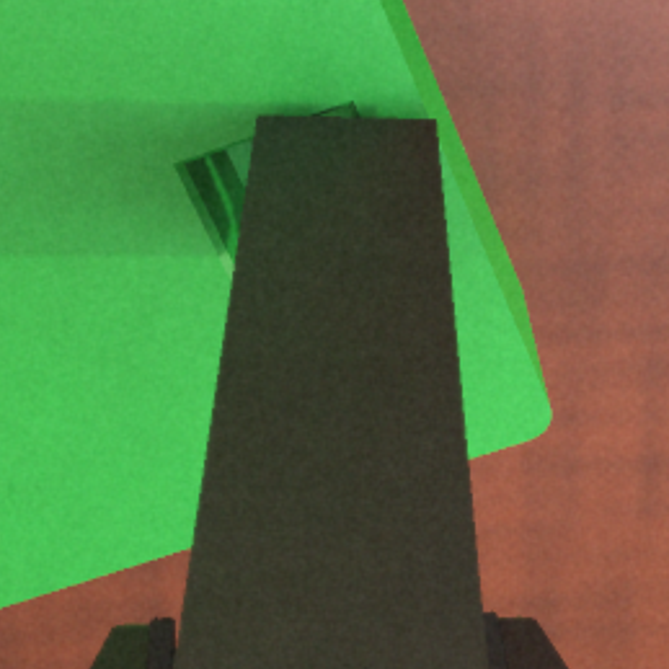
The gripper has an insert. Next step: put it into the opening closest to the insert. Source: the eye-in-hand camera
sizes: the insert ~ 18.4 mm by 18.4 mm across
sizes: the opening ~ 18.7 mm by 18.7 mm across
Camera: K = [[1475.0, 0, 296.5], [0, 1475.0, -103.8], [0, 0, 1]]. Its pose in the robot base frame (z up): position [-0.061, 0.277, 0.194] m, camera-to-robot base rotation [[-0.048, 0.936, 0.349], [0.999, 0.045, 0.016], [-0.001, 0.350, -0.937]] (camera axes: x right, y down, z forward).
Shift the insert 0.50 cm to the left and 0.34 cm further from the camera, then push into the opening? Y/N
No. Swing the insert's back end 2.5 degrees to the right, pivoting on its leading end. Twist it 22.0 degrees anticlockwise, as seen from its back end. Then make that move, and push it straight in.
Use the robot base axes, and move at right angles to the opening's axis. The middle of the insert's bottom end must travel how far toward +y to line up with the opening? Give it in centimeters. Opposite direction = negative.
-0.47
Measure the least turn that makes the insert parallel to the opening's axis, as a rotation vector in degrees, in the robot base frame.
[-3, 1, 0]
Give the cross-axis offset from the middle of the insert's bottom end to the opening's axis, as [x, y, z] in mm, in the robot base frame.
[3.8, -4.7, 0.0]
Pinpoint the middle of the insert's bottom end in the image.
(345, 195)
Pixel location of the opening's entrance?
(298, 210)
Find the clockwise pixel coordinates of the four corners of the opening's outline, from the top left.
(183, 167), (348, 109), (410, 251), (251, 305)
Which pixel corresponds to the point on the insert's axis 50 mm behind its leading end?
(335, 554)
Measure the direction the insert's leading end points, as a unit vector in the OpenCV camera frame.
[0.05, -0.33, 0.94]
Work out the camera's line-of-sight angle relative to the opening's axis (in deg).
32.5 degrees
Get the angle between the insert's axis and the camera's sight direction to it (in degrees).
30.6 degrees
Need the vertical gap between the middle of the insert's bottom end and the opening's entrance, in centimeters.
0.28 cm
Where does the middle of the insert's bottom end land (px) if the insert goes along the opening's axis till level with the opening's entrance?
(344, 181)
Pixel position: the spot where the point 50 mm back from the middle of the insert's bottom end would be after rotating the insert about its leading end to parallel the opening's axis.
(366, 567)
